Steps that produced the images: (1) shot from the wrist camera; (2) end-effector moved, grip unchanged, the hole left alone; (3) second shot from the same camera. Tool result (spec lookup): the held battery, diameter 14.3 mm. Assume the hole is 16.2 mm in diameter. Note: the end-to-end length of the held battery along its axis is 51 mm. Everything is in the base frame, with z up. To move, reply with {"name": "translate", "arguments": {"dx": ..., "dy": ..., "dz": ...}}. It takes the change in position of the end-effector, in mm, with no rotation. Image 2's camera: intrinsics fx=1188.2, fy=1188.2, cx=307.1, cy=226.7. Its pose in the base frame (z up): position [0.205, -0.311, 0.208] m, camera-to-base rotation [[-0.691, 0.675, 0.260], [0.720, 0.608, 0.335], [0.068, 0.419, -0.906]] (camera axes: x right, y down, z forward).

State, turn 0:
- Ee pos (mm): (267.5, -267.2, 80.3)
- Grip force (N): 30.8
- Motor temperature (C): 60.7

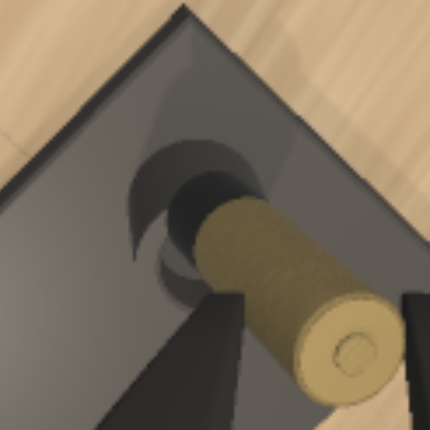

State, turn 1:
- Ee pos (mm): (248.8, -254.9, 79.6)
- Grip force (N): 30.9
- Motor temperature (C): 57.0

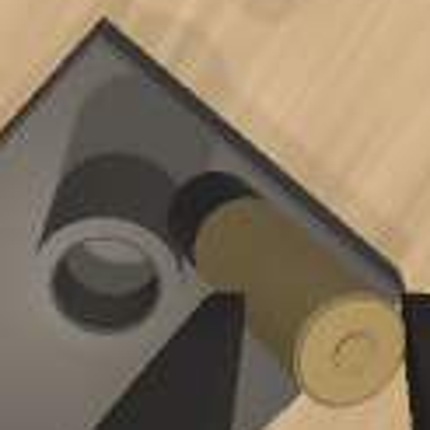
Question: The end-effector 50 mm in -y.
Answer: {"name": "translate", "arguments": {"dx": 0.0, "dy": -50.0, "dz": 0.0}}
